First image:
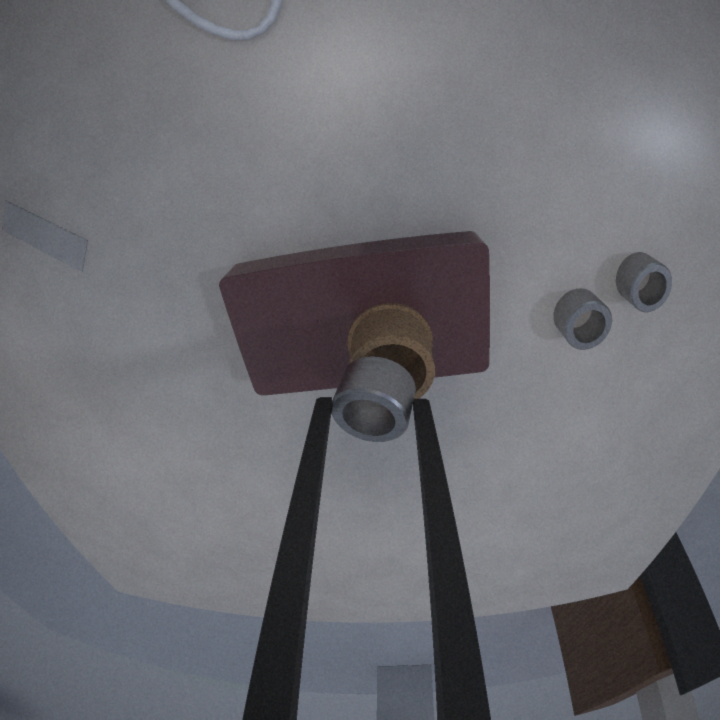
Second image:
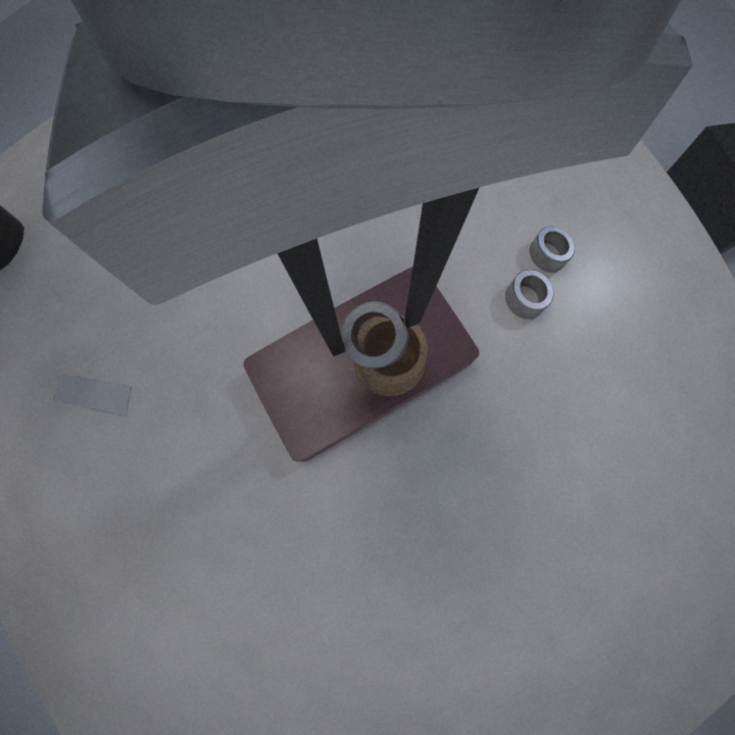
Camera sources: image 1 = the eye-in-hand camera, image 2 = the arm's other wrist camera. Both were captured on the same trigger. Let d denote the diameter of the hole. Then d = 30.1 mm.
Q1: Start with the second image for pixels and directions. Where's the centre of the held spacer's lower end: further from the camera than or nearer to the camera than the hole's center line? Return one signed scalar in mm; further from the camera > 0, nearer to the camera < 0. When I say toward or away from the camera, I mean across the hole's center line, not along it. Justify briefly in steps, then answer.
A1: The second image: leading end at (378, 337), hole at (391, 347)
The first image: leading end at (378, 385), hole at (391, 374)
Let g be the gap along the axis, d the offset away from the second image's camera, and s the offset to the right in the second image
s ≈ -7.1 mm
In the second image it looks 4.2 mm out along the axis: 0.27 g + 0.96 d + 0.06 s = 4.2
In the first image it looks 4.1 mm out along the axis: 0.57 g - 0.7 d + 0.43 s = 4.1
Solving: g = 13.7 mm, d = 1.0 mm
So: 1.0

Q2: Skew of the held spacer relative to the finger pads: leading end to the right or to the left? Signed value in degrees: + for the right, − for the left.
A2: 12

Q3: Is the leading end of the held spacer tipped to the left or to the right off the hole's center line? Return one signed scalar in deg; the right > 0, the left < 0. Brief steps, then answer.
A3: Leading end at (378, 337)
10 mm back along its center line: (375, 335)
If it were straight, that would be at (378, 330)
The difference has a component of 2.5 px to the left
At about 2.16 px/mm, that's 2.5 / 2.16 = 1.2 mm
Its rear end leans asin(1.2 / 10) = 7° that way, so its leading end points to the right
So: 7

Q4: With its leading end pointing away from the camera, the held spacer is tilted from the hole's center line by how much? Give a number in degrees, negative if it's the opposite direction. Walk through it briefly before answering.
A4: Leading end at (378, 337)
10 mm back along its center line: (375, 335)
If it were straight, that would be at (378, 330)
The difference has a component of 4.8 px nearer to the camera
At about 2.05 px/mm, that's 4.8 / 2.05 = 2.3 mm
Its rear end leans asin(2.3 / 10) = 13° that way, so its leading end points further from the camera
So: 13
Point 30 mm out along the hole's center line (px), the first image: (394, 419)
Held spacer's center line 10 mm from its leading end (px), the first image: (373, 403)
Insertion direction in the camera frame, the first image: [0.02, -0.55, 0.84]
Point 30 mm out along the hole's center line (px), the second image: (394, 329)
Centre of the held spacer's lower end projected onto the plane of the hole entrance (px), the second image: (378, 345)
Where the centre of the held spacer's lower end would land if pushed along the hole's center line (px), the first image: (378, 366)

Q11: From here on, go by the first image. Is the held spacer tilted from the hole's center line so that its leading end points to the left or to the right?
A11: Right
